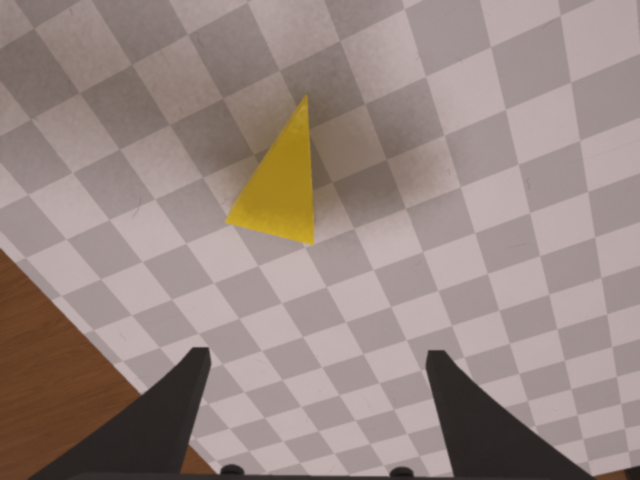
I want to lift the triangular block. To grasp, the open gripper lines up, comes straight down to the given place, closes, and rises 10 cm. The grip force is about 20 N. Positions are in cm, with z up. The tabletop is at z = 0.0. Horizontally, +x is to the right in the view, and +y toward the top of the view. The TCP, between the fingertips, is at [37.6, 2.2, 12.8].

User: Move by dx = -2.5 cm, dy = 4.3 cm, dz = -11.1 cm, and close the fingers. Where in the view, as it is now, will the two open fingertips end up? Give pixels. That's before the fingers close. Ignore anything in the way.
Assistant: [200, 128] and [340, 130]

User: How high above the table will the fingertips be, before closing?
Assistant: 1.7 cm

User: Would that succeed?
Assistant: Yes

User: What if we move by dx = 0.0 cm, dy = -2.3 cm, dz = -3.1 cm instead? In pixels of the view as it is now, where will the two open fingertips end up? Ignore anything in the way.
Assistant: [234, 341] and [404, 343]

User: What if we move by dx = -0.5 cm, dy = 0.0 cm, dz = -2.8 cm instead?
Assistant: [214, 301] and [399, 304]

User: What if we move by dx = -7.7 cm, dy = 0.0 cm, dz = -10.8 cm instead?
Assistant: [114, 208] and [243, 210]

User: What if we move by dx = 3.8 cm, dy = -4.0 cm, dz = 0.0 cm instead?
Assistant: [326, 435] and [515, 437]

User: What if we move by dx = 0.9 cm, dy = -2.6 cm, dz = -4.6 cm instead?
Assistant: [260, 321] and [417, 323]

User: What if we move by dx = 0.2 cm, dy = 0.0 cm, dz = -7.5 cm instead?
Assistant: [251, 239] and [398, 241]

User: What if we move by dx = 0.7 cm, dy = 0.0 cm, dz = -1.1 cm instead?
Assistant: [237, 331] and [440, 334]
